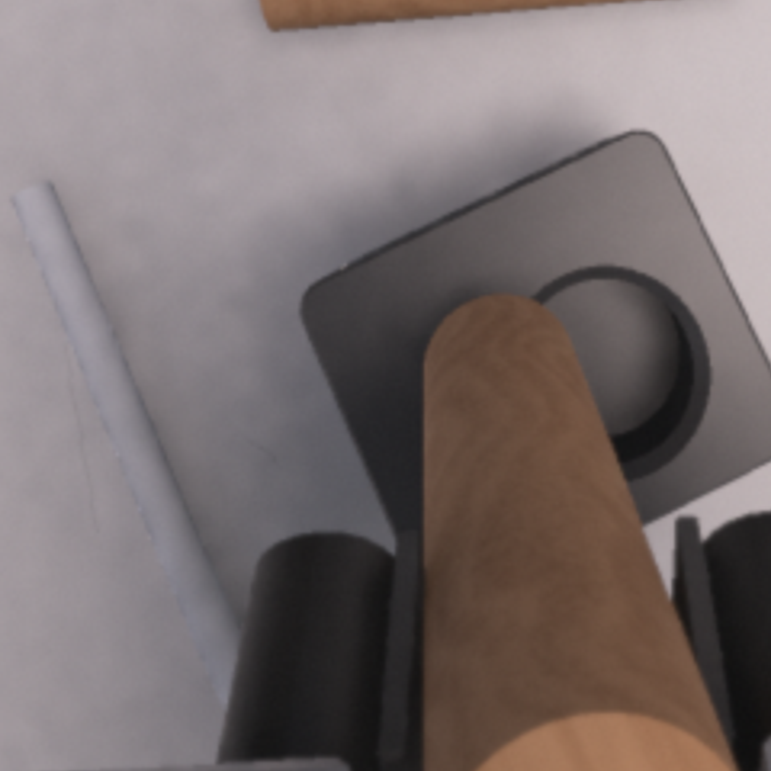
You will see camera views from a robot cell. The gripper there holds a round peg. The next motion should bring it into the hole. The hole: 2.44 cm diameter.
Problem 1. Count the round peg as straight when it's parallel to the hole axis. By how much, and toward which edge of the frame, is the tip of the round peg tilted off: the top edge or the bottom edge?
10° toward the top edge
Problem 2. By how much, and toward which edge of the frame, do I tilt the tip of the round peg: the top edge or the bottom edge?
10° toward the bottom edge
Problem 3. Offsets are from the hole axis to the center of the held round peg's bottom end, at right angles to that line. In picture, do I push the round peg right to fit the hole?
Yes
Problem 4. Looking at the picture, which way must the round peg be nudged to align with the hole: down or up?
Down
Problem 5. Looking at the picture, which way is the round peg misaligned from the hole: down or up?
Up
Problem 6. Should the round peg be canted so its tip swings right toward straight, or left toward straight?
Right
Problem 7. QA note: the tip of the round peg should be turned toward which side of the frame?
Right
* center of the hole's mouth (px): (606, 373)
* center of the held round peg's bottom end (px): (500, 369)
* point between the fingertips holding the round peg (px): (550, 575)
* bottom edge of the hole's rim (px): (606, 468)
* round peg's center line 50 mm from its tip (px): (538, 574)
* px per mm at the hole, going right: 7.4
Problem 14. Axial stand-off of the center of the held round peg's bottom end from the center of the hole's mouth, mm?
Can't tell exactly from nearly end-on: about 0 to 7 mm. A side view would settle it.
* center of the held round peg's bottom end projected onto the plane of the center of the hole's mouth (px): (501, 363)
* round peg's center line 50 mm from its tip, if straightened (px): (483, 473)
